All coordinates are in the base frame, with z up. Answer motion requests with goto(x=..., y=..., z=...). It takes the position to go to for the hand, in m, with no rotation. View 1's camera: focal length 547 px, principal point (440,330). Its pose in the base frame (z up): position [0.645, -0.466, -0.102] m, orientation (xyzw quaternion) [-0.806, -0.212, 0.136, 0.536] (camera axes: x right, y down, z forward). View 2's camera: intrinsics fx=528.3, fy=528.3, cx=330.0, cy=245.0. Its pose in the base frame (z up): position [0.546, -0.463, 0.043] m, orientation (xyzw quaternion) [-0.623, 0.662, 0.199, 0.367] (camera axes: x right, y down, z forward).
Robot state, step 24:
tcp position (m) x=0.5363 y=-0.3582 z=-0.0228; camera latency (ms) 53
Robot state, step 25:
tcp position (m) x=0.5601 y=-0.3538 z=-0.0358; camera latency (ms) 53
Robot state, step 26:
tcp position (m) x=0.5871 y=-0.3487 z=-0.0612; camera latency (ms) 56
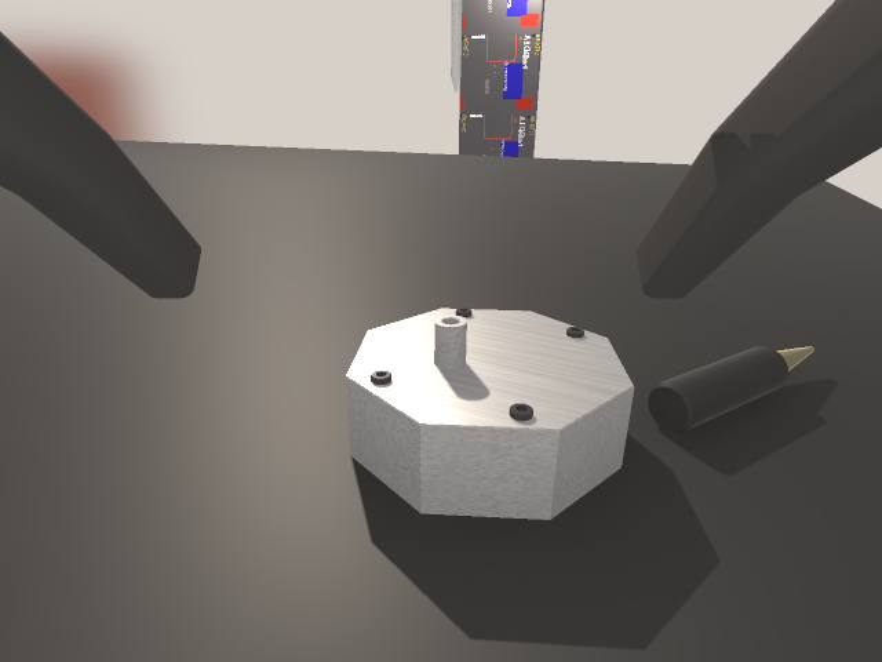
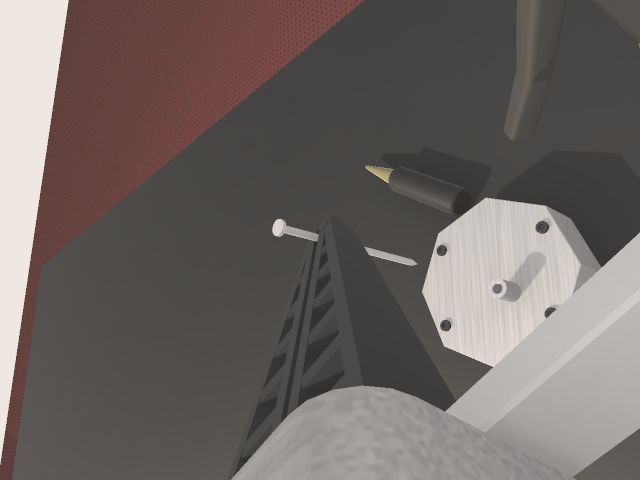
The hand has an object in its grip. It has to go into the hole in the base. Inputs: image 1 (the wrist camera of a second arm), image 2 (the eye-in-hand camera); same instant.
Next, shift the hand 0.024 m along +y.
goto(x=0.5871, y=-0.3247, z=-0.0612)

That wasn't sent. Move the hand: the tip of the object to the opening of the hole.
goto(x=0.5863, y=-0.3479, z=-0.1150)

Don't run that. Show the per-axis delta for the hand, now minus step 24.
x=0.0508 y=0.0095 z=-0.0384
